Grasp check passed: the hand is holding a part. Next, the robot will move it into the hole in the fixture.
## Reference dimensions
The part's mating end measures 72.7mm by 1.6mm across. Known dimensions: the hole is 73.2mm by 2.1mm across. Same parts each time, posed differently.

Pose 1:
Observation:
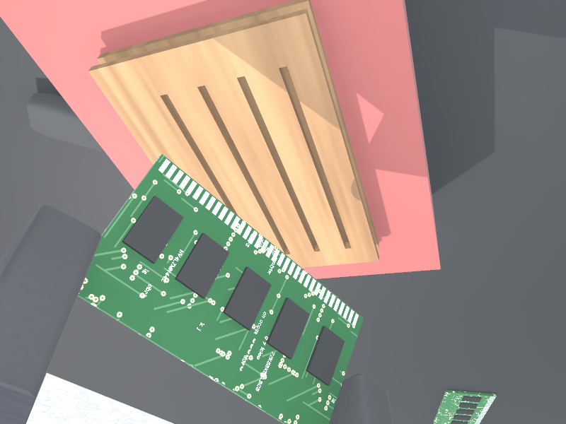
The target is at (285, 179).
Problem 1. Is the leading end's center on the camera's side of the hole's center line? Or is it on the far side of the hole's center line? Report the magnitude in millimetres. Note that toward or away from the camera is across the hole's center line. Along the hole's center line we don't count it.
camera's side, 3 mm

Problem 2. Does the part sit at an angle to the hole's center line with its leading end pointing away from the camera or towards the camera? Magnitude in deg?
towards, 8°

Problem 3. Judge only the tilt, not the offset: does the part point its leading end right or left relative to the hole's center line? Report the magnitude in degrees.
right, 15°

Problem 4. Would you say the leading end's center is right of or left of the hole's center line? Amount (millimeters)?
left, 1 mm
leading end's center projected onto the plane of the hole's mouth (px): (284, 172)

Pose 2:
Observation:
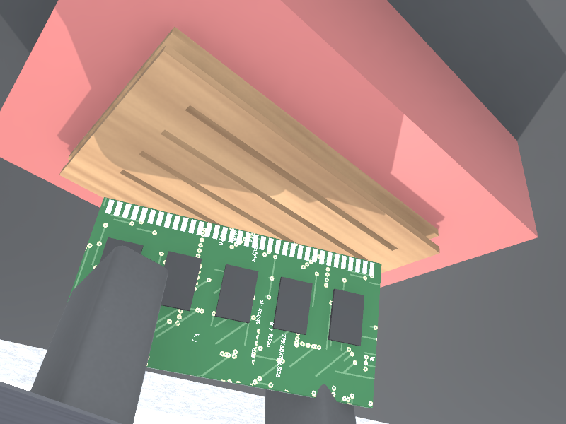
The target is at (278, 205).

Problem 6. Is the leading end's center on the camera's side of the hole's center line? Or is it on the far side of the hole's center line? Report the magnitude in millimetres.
camera's side, 2 mm

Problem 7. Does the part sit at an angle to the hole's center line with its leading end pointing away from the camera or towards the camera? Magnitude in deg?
towards, 10°

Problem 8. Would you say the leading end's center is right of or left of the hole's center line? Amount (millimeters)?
left, 6 mm
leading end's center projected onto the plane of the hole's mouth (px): (256, 196)

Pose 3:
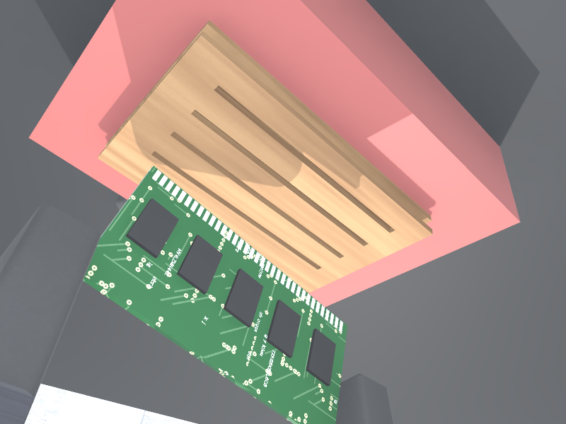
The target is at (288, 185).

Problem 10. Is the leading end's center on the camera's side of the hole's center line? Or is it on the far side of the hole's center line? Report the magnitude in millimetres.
far side, 2 mm

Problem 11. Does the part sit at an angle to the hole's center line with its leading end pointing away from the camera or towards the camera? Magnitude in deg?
away, 6°

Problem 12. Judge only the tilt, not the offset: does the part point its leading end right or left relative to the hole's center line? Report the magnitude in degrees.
right, 5°

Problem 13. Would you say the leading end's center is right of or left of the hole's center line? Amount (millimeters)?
left, 5 mm
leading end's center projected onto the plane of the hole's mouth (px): (273, 185)

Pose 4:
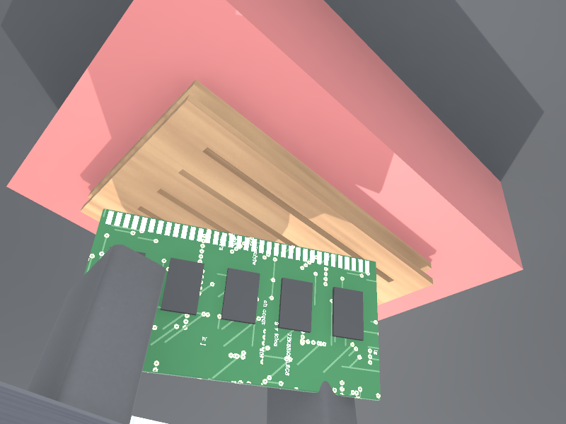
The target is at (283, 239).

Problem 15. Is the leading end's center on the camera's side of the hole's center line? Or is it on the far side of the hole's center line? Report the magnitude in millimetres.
camera's side, 12 mm

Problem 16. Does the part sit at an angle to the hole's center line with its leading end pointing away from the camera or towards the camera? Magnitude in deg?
towards, 11°

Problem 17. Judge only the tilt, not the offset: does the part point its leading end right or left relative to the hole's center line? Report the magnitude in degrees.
left, 4°

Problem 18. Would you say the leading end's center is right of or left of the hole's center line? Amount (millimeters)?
left, 10 mm
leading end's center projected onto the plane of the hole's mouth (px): (254, 207)

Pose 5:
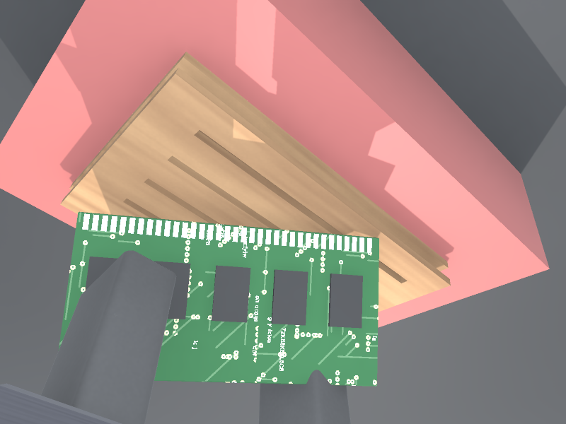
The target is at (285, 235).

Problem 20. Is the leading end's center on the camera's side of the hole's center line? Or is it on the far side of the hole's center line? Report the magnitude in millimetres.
camera's side, 9 mm

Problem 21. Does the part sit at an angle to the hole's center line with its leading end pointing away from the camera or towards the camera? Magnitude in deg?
towards, 29°

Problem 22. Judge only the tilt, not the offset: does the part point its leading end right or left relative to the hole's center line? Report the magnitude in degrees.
left, 7°

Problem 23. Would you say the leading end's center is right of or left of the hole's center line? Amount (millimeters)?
left, 12 mm
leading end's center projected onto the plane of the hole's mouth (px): (242, 205)

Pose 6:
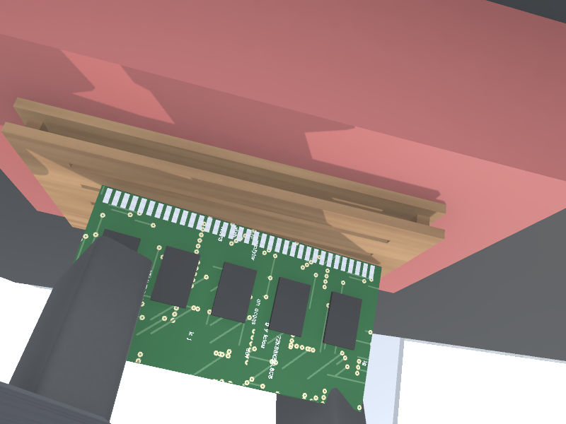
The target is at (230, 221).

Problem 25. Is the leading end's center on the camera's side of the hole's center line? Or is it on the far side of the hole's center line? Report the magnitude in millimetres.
far side, 1 mm

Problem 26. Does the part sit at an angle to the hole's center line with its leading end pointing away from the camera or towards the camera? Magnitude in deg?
towards, 3°

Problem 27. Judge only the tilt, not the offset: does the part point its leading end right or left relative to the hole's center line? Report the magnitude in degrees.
right, 1°

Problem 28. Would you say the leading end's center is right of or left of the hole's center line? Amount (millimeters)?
right, 5 mm
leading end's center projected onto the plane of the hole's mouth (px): (250, 227)

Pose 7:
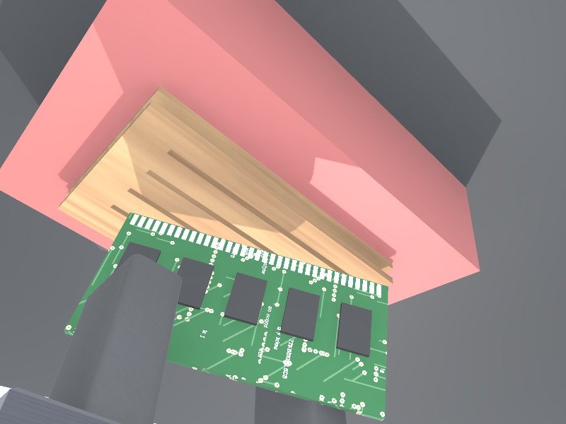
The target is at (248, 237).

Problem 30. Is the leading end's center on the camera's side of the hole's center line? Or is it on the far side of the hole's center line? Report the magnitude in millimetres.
camera's side, 13 mm

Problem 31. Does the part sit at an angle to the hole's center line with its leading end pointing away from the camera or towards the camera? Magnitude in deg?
away, 1°

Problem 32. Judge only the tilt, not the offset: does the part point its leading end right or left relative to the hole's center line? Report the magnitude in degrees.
right, 2°

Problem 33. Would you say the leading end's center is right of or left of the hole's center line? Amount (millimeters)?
right, 4 mm
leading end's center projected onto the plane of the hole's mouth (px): (268, 214)

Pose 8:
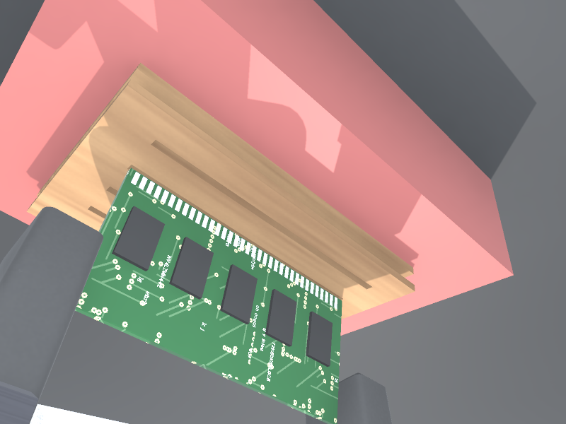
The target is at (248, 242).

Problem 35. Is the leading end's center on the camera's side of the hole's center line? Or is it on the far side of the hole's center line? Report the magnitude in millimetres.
0 mm

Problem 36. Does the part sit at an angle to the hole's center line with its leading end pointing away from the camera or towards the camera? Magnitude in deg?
0°

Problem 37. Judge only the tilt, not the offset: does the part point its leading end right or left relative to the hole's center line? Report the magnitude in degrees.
0°

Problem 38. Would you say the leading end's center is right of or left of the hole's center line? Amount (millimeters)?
0 mm
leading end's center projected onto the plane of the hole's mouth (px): (248, 242)
